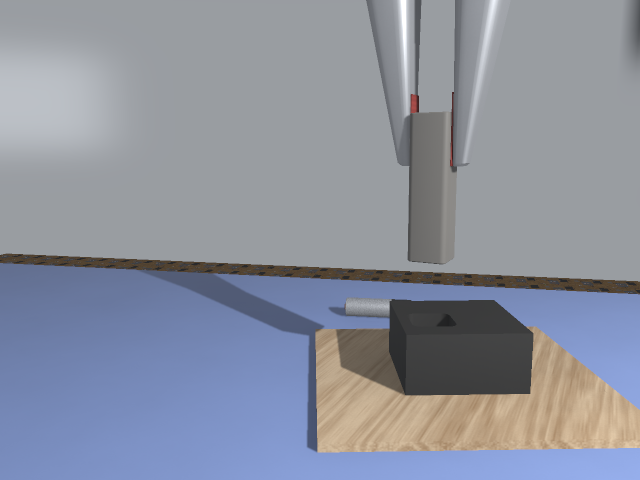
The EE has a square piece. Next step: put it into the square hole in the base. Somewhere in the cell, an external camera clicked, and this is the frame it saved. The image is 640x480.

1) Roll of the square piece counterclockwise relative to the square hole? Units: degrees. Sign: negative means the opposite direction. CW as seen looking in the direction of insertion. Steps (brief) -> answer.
Across its lower end, its midline runs from (413, 258) to (449, 261)
Matched to the square hole, that would run from (412, 259) to (449, 259)
So it's rolled about 29° clockwise
So: -29

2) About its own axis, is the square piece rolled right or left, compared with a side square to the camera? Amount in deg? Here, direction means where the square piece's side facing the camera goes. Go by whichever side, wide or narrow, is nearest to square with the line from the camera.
Left, 17°

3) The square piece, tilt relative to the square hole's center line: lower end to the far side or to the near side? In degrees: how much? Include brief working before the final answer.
If it were straight, the square piece would be seen about 79° from end-on
It's seen about 79° from end-on
Its top leans 79 - 79 = 0°
So: 0°

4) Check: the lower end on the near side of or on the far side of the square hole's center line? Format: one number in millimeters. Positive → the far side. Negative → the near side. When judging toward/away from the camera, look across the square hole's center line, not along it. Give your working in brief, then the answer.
Lower end at (431, 259), square hole at (431, 319)
Gap along the axis ≈ 33.2 mm
Pushed straight in, it lands at (429, 319)
Its miss has a component of 0.4 px to the far side
Scale that way ≈ 0.55 px/mm
Offset = 0.4 / 0.55 = 0.7 mm
So: 0.7

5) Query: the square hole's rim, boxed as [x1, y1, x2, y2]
[406, 313, 458, 326]

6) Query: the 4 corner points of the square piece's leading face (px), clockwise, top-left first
(407, 261), (419, 255), (454, 258), (443, 264)

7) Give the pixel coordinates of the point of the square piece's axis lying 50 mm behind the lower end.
(433, 165)

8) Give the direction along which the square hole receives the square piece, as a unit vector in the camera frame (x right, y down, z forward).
[0.01, 0.99, 0.16]

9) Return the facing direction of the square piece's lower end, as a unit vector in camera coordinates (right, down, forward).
[0.01, 0.99, 0.16]

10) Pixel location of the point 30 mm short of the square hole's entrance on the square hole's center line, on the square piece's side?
(432, 265)
